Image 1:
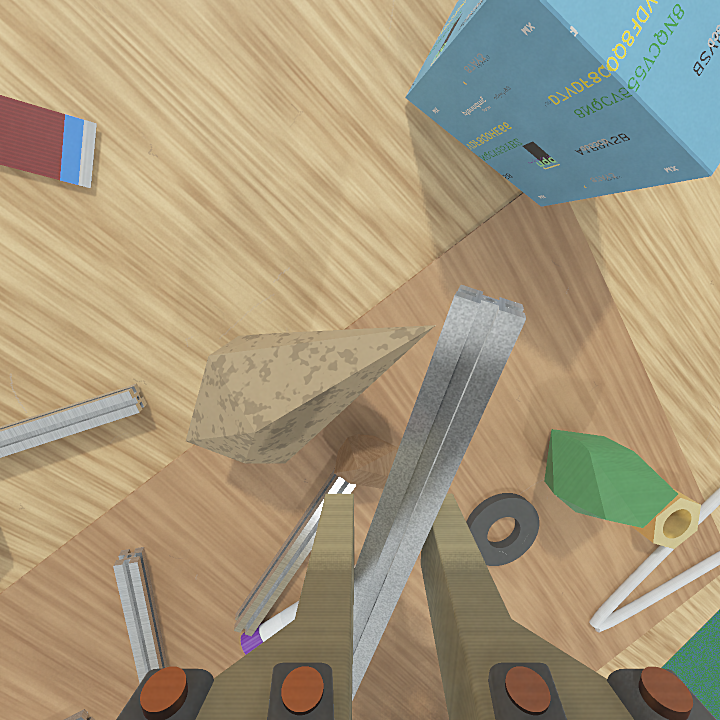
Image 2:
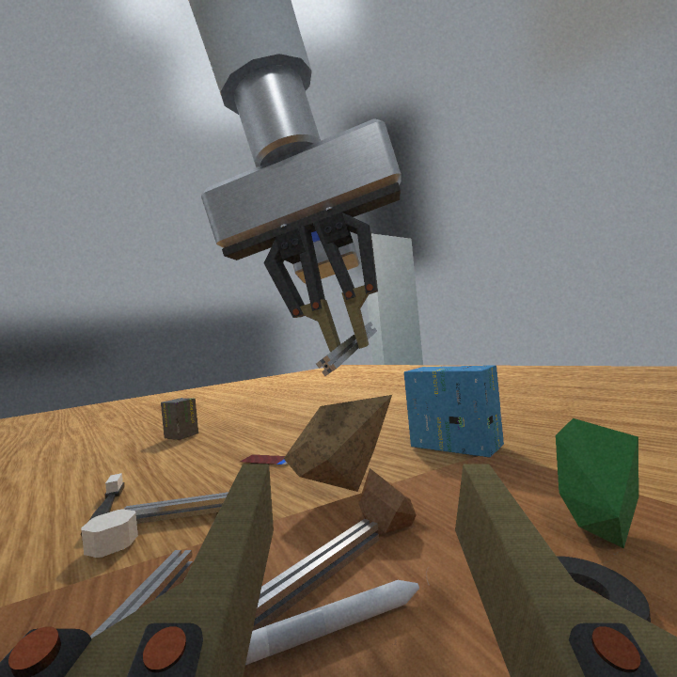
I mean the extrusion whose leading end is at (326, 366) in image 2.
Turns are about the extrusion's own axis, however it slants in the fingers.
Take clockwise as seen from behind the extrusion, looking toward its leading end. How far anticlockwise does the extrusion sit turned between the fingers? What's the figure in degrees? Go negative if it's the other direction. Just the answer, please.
-19
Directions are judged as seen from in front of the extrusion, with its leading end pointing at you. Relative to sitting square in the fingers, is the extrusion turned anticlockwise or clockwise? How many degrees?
anticlockwise, 19°
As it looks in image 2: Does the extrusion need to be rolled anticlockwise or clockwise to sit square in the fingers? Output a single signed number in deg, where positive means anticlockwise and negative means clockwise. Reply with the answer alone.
-19
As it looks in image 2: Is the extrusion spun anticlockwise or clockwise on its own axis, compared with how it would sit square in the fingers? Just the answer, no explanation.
anticlockwise
